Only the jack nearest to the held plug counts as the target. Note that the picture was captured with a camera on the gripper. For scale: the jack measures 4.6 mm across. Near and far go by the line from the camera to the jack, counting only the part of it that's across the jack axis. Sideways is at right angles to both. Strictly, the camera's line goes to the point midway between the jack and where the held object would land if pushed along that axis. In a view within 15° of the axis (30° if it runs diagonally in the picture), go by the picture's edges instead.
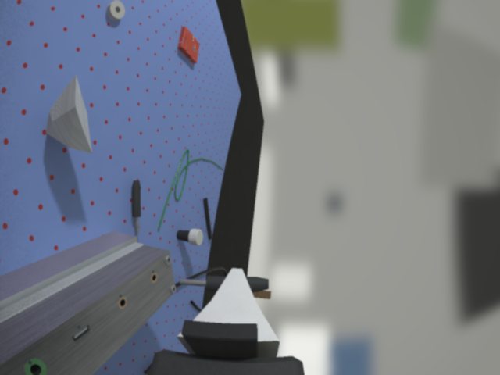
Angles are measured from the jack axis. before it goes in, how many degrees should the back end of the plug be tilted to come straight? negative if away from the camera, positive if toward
+8°
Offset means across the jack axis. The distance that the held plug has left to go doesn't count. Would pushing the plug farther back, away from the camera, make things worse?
No
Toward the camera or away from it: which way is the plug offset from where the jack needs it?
Toward
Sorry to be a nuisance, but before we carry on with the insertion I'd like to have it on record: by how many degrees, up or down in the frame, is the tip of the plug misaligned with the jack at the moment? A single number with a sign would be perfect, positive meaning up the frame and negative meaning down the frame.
-7°
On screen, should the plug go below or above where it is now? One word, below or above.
below
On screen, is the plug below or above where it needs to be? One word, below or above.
above
